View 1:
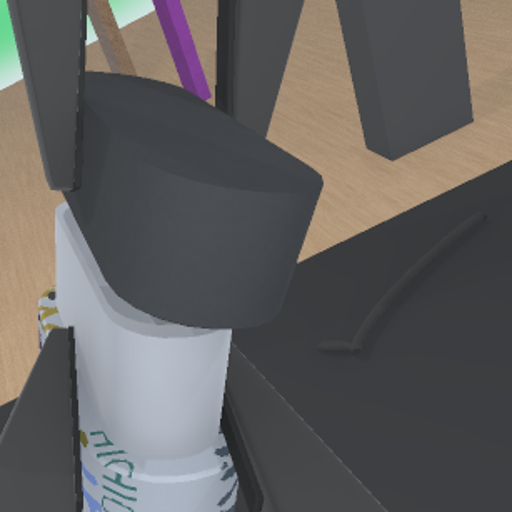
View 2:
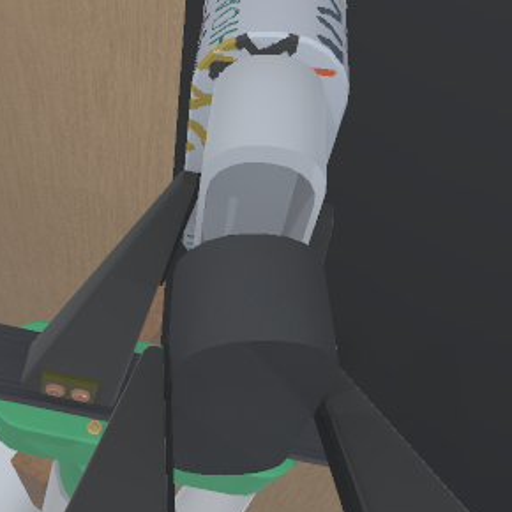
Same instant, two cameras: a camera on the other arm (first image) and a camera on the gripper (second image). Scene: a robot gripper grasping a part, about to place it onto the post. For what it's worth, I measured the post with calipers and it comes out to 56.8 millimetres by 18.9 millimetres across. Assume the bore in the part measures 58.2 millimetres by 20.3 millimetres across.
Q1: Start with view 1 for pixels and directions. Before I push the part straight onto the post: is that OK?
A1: No. Swing the part's rear end 8° to the left, pivoting on its leading end. Move the part 2.1 mm to the left and 8.4 mm further from the camera. Then slide it straight on.
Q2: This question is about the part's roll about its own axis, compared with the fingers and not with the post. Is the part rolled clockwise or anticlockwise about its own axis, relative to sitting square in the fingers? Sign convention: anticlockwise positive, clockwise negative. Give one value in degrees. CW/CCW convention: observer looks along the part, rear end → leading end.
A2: 0
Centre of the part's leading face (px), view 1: x=143, y=221
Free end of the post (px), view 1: x=129, y=250
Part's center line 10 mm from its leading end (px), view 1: x=156, y=159
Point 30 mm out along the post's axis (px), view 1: x=137, y=72
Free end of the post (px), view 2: x=245, y=263
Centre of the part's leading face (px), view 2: x=232, y=331
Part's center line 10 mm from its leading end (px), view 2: x=235, y=384
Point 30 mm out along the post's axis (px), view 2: x=232, y=426
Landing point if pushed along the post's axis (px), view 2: x=236, y=290
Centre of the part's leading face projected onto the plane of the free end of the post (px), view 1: x=140, y=272
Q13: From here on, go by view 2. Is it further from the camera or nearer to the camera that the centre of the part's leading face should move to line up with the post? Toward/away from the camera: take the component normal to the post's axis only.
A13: Nearer
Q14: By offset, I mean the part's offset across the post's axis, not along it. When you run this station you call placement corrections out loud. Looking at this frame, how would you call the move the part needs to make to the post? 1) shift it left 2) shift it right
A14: 2
